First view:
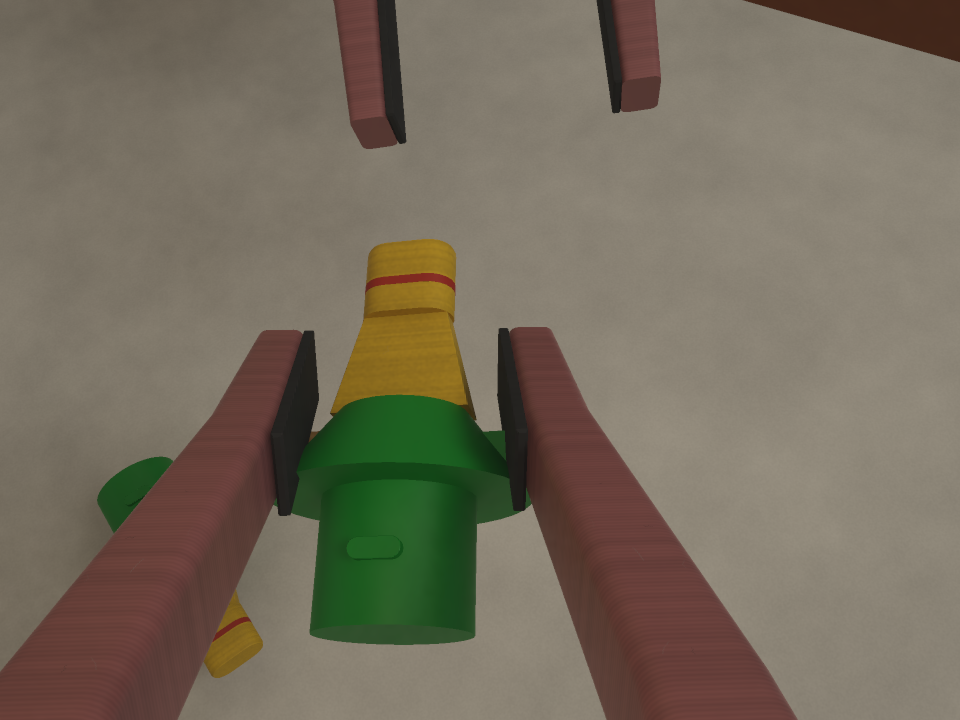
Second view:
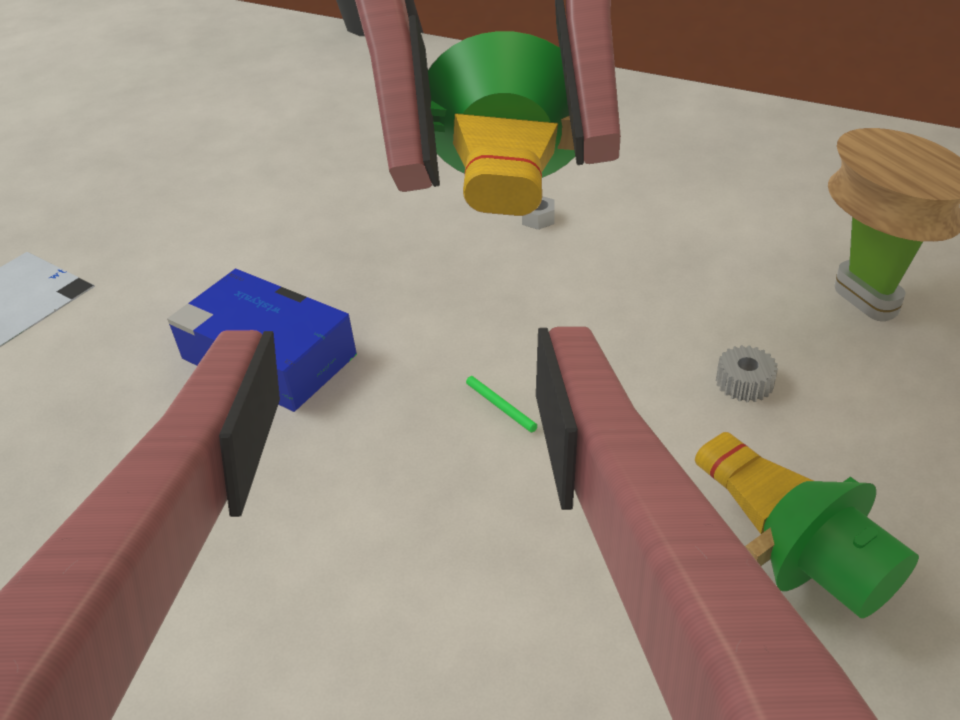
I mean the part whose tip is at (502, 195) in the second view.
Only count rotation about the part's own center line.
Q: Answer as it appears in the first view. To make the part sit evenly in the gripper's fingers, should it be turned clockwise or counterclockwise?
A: Clockwise
